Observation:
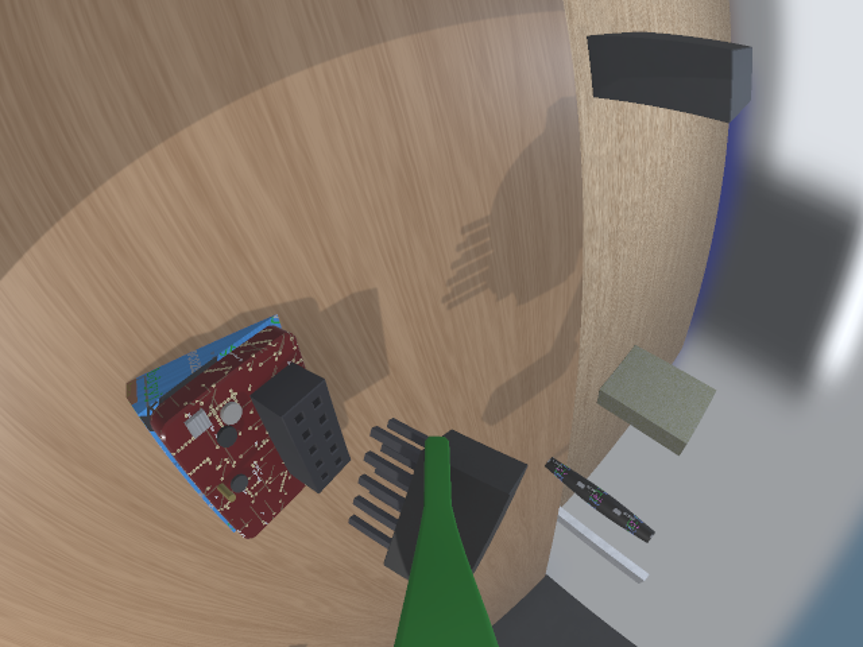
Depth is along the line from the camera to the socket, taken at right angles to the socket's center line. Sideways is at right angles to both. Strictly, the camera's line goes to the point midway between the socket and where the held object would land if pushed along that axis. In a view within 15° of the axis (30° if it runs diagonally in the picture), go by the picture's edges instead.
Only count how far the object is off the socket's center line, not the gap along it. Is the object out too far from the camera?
No
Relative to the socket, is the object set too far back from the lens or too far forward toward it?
Too far forward toward the lens, 9 mm.
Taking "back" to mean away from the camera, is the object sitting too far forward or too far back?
too far forward
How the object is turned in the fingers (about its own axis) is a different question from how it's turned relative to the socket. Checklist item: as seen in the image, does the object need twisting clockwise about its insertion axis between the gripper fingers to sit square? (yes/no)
No
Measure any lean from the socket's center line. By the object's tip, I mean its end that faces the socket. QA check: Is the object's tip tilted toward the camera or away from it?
The tip is tilted 4° toward the camera.
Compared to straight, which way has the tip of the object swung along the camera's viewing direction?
Toward the camera
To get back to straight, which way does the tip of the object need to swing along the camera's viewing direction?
Away from the camera
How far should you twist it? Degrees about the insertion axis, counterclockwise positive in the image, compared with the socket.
+29
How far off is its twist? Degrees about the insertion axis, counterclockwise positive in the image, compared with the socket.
-29
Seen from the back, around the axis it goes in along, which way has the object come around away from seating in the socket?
Clockwise
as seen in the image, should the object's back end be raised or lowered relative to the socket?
it should be raised.
